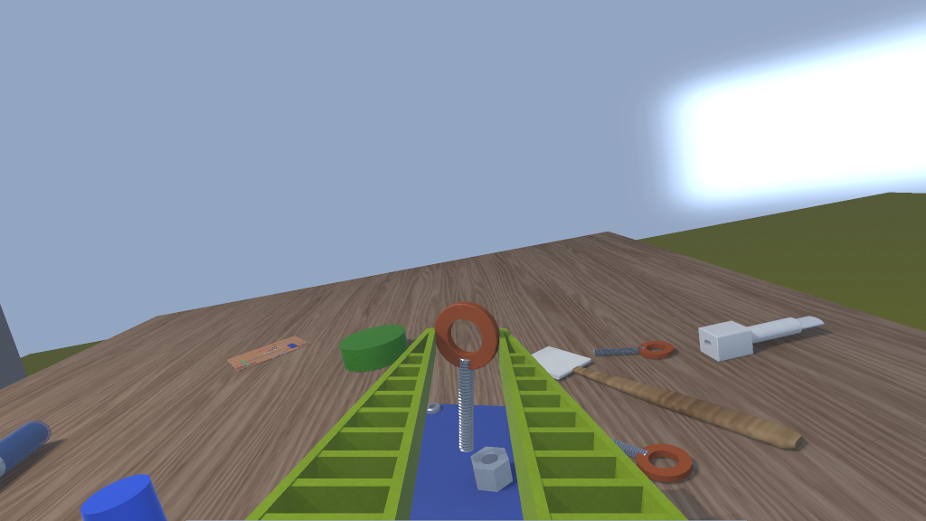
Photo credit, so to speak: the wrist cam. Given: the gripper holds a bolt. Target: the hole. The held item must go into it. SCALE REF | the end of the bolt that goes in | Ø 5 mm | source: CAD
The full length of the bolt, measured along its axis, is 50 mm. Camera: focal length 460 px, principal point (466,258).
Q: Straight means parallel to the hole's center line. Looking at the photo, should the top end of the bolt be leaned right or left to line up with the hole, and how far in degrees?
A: Left, 10°

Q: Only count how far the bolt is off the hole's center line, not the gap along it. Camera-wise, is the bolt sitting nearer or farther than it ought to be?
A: farther

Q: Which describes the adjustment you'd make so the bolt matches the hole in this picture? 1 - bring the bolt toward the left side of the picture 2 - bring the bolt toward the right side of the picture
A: 2

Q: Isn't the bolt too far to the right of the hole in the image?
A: No

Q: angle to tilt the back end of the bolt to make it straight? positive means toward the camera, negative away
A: -2°

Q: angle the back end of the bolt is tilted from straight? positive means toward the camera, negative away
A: +2°
